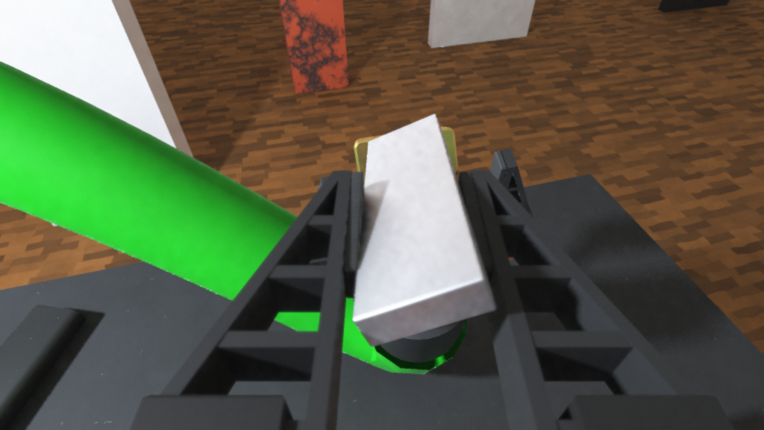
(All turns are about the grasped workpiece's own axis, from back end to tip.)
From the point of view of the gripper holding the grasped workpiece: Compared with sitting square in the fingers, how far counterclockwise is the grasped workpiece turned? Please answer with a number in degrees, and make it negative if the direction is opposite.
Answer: 24

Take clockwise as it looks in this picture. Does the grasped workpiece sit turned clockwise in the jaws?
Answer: No

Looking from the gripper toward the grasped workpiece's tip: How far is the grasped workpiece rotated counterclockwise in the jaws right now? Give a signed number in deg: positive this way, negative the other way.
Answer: 24

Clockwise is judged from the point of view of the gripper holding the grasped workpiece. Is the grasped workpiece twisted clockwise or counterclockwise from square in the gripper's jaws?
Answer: Counterclockwise
